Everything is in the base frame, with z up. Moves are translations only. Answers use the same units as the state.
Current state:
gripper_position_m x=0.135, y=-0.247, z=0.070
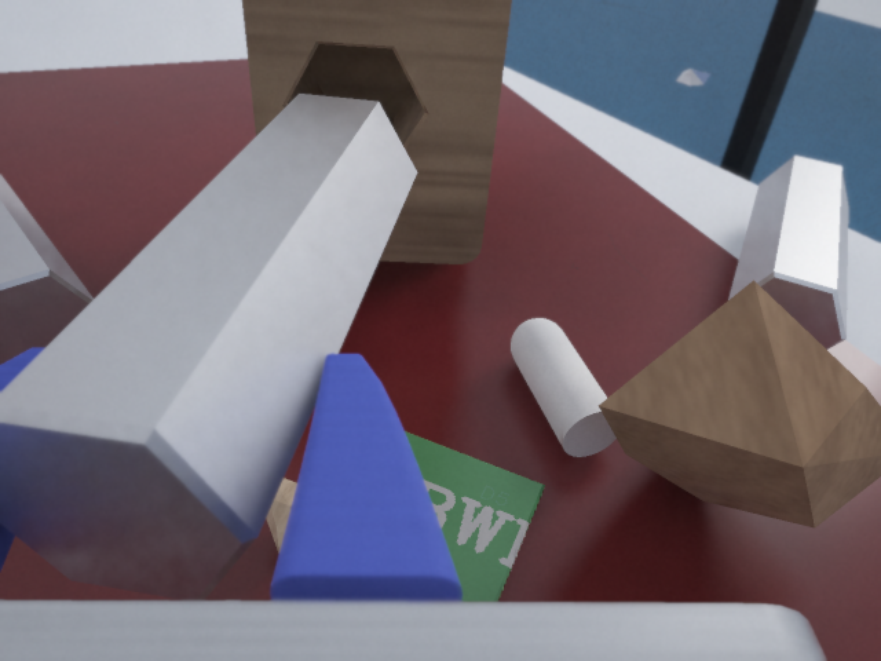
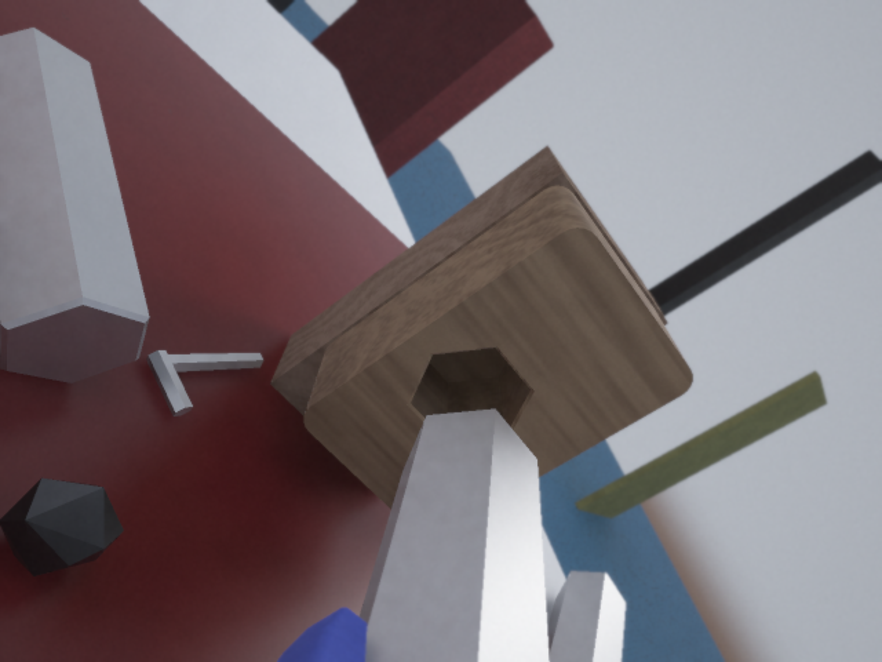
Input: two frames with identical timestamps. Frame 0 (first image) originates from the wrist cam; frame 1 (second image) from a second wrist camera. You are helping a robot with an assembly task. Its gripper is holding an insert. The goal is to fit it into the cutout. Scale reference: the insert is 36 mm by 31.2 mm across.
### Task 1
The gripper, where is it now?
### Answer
x=0.135, y=-0.247, z=0.070
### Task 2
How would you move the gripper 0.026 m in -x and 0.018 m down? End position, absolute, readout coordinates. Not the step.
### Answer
x=0.109, y=-0.247, z=0.052
